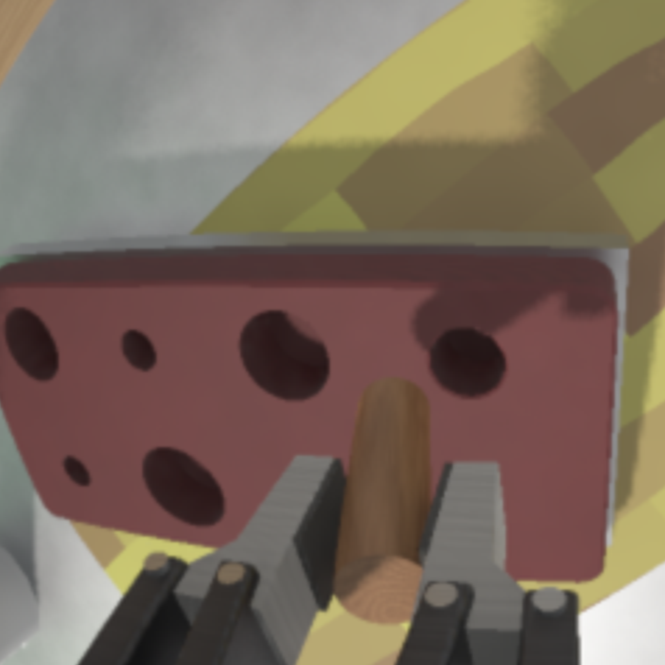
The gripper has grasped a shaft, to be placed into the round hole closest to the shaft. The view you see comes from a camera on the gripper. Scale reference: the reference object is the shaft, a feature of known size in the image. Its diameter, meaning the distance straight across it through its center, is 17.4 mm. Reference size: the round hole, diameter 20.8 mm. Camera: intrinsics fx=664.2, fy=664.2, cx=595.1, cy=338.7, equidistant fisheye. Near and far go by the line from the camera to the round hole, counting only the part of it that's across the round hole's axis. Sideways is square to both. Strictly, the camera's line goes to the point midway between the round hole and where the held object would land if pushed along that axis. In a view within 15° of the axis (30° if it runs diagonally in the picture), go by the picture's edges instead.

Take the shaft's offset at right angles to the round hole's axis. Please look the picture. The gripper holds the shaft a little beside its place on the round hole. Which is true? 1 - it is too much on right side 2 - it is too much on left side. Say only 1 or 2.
2

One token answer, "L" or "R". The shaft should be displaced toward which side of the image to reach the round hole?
R

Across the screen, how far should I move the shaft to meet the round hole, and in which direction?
12.5 mm to the right

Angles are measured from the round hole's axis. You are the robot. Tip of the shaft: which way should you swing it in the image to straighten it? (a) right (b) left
a
